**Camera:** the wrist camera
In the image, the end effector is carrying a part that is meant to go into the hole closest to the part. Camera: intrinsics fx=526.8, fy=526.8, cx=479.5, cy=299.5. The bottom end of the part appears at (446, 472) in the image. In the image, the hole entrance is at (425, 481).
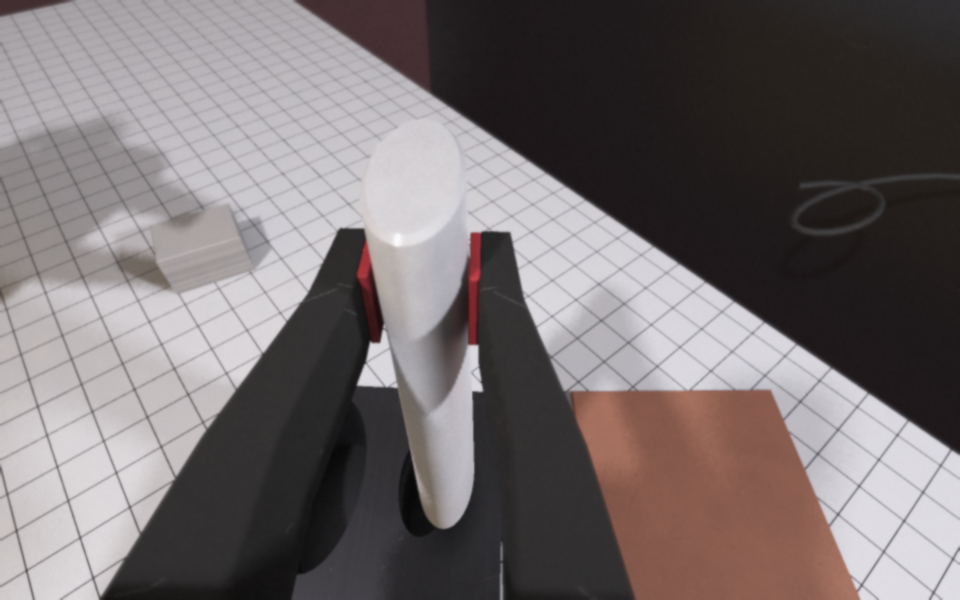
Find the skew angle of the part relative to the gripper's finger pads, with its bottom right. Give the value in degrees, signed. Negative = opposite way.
1
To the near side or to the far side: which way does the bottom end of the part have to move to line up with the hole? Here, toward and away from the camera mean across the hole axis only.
Far side
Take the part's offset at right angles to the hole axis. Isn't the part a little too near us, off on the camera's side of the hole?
Yes
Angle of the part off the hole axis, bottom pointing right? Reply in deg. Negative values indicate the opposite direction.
0
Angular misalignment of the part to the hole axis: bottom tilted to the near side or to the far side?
Near side
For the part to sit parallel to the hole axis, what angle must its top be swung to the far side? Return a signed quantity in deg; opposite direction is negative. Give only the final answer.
-3
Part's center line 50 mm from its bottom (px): (438, 394)
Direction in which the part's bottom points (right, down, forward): [0.00, 0.68, 0.73]
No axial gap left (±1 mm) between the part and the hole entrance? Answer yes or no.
No
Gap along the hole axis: 12.4 mm
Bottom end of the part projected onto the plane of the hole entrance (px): (447, 485)
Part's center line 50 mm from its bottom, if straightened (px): (440, 401)
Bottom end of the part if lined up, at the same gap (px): (423, 467)
